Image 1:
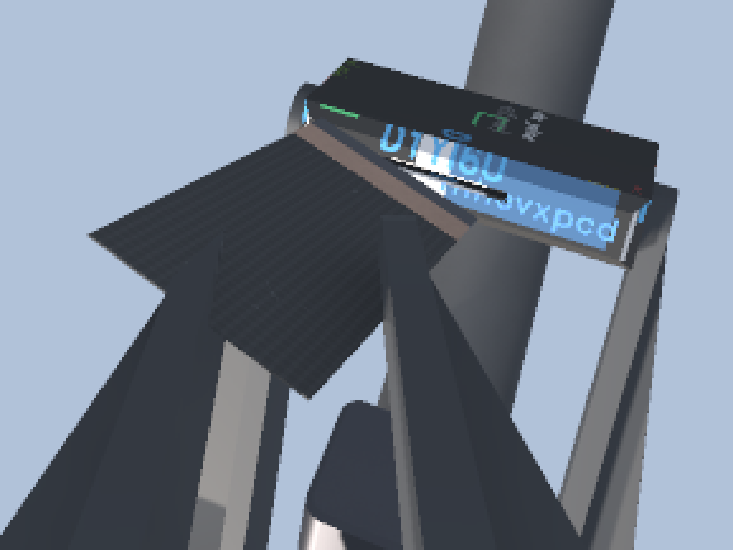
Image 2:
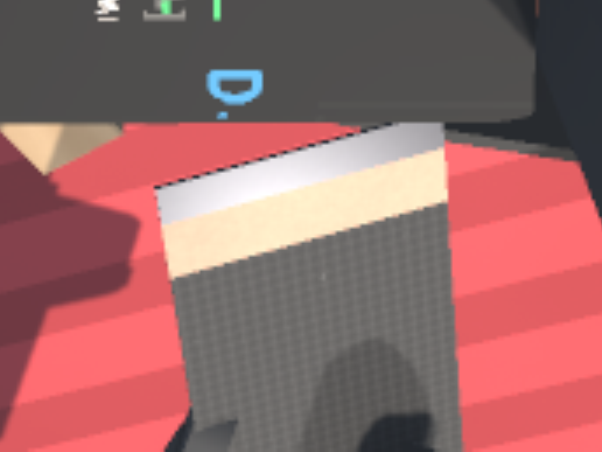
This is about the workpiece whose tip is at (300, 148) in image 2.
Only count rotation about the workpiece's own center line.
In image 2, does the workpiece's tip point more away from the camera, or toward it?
toward

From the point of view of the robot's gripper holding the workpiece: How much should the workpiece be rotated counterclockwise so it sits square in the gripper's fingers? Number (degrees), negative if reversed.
29

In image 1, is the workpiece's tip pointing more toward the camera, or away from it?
away
